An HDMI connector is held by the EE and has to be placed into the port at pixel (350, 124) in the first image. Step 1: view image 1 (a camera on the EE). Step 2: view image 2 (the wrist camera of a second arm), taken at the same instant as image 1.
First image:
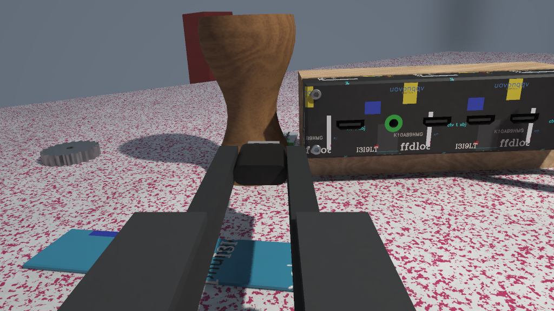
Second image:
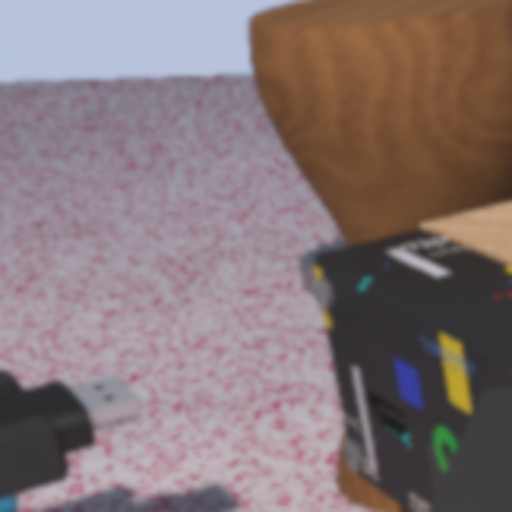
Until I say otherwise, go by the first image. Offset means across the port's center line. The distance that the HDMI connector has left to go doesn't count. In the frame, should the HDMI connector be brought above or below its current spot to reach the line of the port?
Above
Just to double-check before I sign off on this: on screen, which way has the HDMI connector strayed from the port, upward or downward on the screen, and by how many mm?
Downward, 2.4 mm
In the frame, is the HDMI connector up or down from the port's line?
It's down from the line in the frame.
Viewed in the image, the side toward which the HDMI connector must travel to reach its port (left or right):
Right
